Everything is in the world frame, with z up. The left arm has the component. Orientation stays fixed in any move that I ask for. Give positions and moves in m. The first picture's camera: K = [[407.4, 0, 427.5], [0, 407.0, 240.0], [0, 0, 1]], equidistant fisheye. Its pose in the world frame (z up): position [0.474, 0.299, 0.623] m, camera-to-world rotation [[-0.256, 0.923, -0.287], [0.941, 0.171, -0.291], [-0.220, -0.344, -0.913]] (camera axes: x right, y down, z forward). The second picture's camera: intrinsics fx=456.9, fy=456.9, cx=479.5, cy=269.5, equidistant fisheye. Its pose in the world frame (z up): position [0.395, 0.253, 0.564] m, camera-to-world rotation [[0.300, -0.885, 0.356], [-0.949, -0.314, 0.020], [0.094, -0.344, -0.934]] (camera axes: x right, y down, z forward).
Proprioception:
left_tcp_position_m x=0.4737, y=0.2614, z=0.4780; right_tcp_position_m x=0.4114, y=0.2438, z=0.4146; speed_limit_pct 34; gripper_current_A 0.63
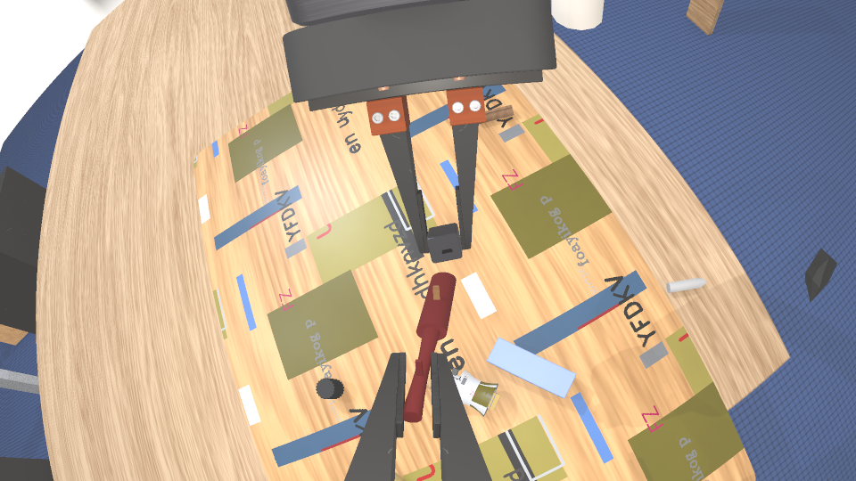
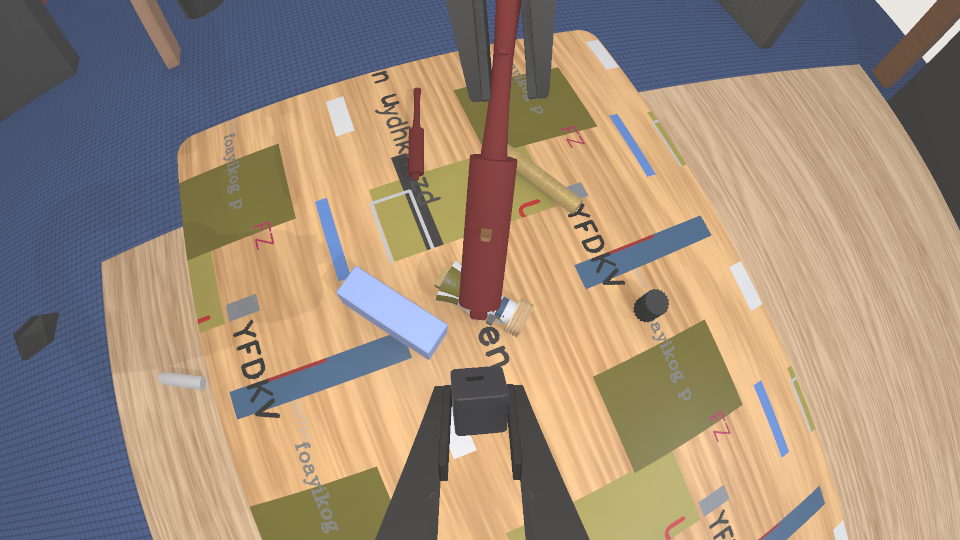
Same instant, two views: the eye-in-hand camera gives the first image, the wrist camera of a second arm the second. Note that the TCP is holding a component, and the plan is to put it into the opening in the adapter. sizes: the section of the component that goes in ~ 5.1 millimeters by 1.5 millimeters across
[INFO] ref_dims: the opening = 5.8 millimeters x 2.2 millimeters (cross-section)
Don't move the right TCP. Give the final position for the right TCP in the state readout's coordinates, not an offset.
x=0.4114, y=0.2438, z=0.4146

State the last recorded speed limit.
34%

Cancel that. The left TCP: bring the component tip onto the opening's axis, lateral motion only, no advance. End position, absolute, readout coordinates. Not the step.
x=0.4705, y=0.2619, z=0.4806
